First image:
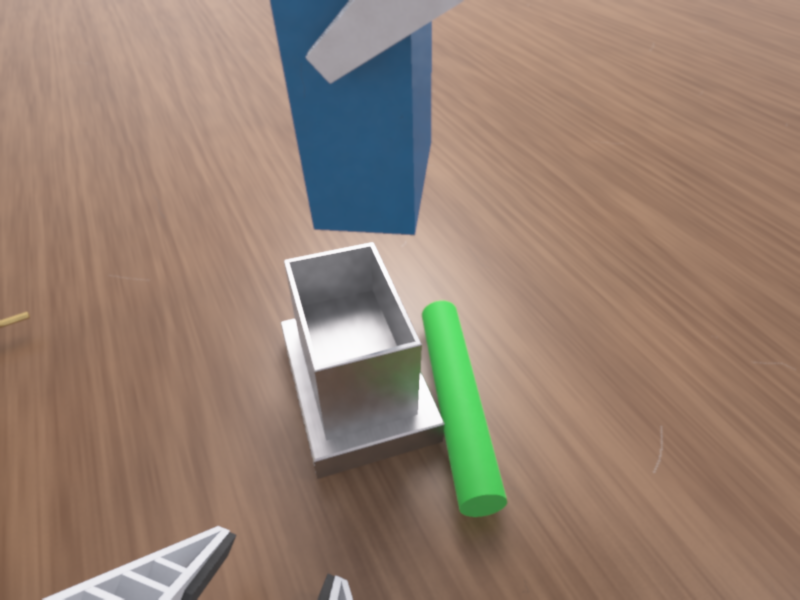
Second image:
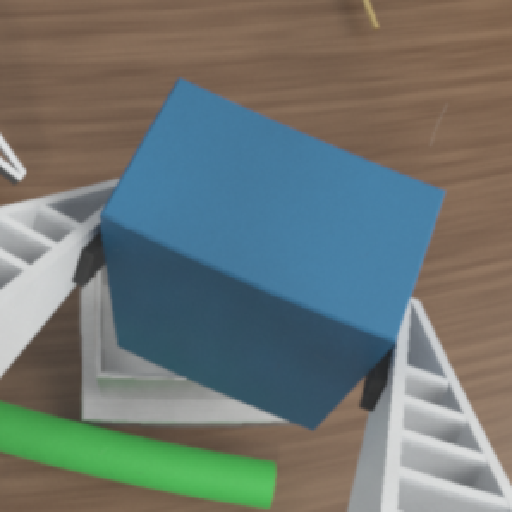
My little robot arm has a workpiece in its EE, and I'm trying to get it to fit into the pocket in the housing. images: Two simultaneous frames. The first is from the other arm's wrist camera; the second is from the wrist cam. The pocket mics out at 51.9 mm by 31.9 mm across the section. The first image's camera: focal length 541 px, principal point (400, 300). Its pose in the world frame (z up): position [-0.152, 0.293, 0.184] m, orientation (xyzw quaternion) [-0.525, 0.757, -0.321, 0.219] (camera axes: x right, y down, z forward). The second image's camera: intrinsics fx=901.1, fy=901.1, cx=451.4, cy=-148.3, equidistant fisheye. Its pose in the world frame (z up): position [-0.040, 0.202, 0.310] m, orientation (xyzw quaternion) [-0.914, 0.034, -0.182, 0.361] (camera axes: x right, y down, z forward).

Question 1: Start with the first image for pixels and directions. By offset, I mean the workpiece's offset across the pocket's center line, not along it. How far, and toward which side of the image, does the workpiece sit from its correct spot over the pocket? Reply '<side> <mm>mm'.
right 12.0mm
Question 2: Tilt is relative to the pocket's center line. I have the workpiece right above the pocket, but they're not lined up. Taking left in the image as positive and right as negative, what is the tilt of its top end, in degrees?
3°
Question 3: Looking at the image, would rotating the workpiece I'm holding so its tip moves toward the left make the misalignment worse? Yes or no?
No
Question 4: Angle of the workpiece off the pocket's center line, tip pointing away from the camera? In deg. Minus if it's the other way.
2
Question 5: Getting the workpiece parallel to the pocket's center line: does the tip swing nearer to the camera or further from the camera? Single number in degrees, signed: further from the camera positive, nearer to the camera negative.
-2
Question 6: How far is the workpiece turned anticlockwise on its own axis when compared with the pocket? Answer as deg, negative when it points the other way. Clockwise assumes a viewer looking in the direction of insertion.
-26
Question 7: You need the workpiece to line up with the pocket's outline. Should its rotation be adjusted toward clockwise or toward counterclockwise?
It should be adjusted toward counterclockwise.
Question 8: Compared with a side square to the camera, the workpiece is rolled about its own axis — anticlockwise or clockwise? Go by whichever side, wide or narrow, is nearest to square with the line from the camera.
Clockwise
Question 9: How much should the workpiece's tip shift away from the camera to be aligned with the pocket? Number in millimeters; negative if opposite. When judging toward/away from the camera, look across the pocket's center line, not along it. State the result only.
-10.5
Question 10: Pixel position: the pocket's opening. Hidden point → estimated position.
(347, 298)
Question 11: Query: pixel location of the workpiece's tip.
(377, 183)
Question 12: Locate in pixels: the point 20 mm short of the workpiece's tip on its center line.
(373, 124)
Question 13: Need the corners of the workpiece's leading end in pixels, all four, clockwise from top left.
(348, 142), (429, 145), (413, 235), (315, 229)
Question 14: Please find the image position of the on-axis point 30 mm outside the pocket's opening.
(341, 228)
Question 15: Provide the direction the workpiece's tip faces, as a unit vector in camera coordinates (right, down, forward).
[0.04, 0.69, 0.72]
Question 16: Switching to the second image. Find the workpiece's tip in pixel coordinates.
(236, 339)
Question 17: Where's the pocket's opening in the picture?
(193, 319)
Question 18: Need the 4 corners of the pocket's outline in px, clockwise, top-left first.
(100, 263), (279, 268), (289, 372), (101, 371)
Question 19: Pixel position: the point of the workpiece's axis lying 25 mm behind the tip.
(246, 310)
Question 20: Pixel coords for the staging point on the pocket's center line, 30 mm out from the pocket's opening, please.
(200, 293)
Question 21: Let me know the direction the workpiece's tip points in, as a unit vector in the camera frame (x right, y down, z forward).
[-0.28, 0.71, 0.65]
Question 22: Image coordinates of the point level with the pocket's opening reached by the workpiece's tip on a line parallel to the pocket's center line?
(222, 367)
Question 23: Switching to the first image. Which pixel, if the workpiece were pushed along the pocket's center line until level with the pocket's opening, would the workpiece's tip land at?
(380, 276)
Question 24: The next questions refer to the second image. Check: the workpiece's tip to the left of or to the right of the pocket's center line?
Right
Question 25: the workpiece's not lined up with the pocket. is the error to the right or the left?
to the right
